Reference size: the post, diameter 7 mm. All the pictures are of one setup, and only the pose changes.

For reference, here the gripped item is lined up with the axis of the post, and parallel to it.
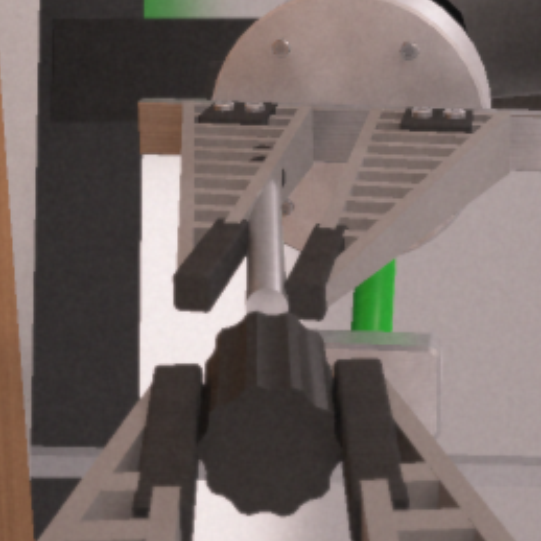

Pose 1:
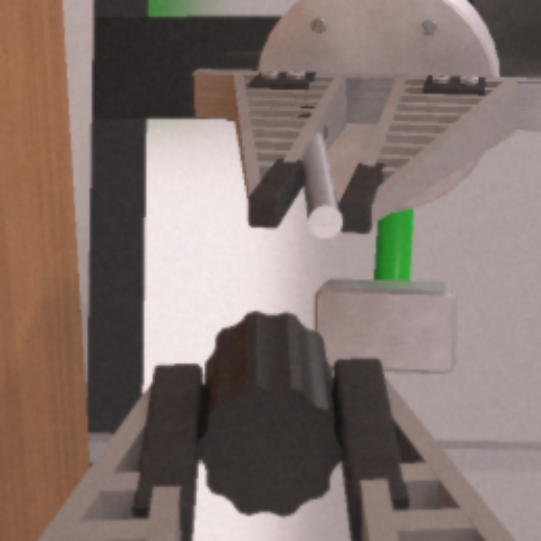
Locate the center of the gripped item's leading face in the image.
(268, 368)
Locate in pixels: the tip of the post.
(325, 222)
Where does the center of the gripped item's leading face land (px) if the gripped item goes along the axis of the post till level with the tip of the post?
(264, 217)
